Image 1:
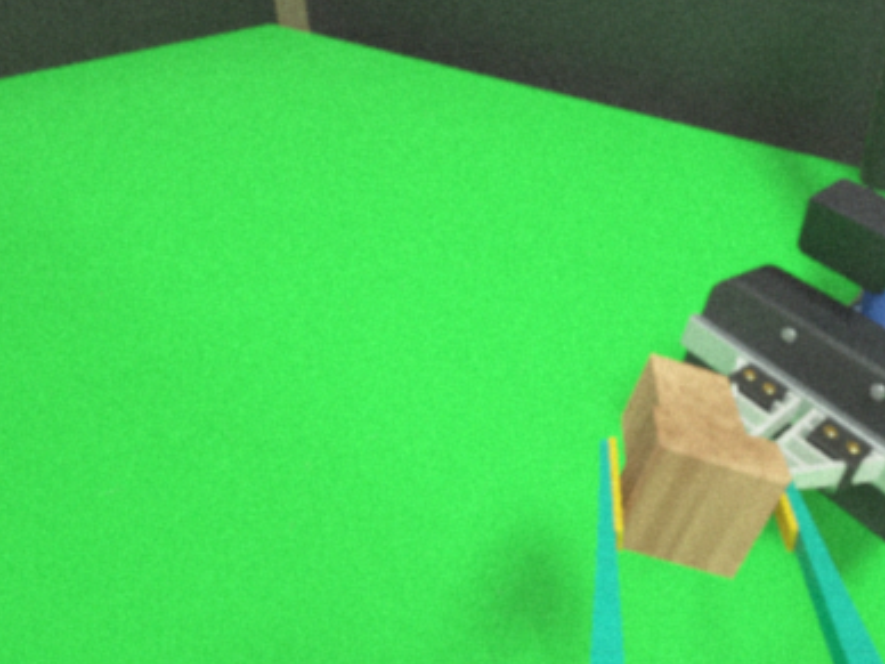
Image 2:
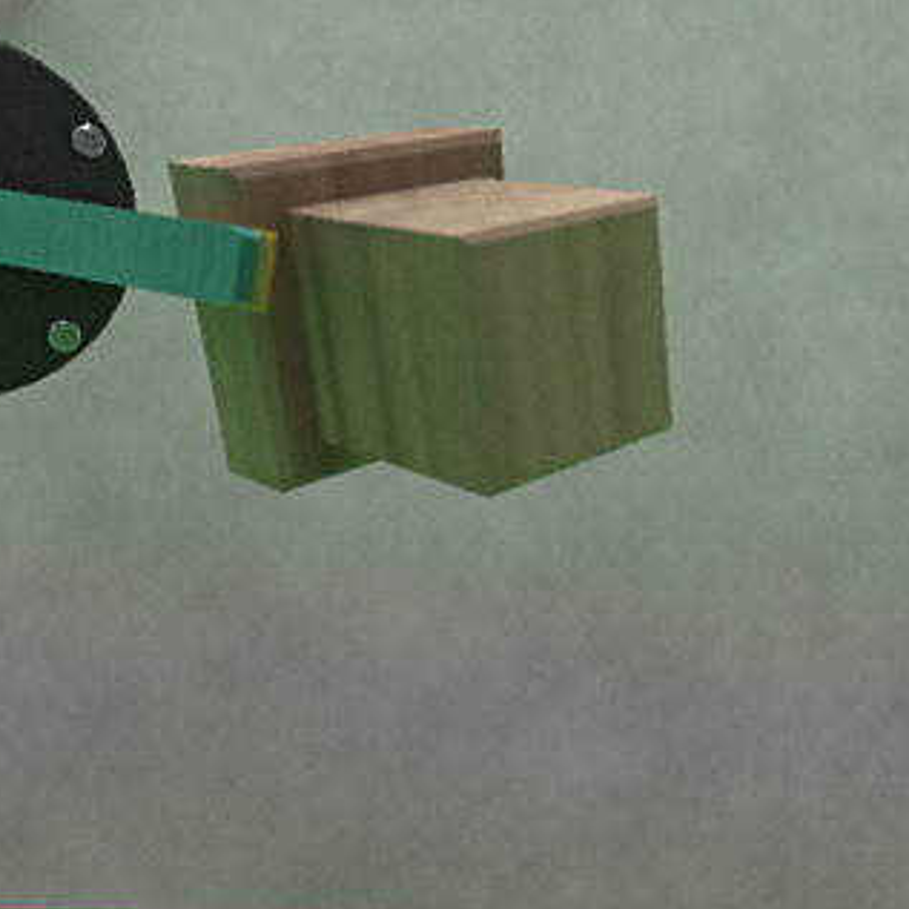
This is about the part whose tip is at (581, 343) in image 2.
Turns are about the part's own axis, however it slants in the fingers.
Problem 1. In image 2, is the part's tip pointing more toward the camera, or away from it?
Toward
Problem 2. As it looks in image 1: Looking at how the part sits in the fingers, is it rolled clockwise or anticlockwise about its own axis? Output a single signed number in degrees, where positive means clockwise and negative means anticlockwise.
20
